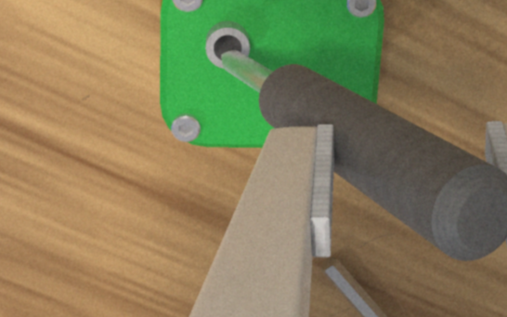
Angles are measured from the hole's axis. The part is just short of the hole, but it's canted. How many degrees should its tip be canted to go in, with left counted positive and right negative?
-17°
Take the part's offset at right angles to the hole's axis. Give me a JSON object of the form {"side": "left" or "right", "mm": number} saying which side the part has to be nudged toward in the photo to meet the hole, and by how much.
{"side": "right", "mm": 1}
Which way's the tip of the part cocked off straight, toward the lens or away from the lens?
Away
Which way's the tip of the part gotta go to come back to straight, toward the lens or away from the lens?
Toward
